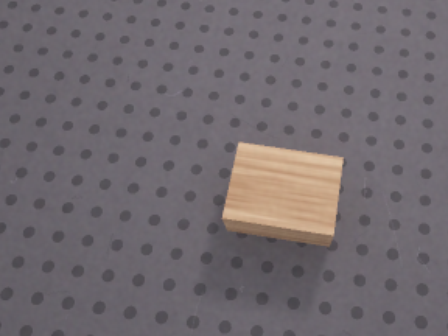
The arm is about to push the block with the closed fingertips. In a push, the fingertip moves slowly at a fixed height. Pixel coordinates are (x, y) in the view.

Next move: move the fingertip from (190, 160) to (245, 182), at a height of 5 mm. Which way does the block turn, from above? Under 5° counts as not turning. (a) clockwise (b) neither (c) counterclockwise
b
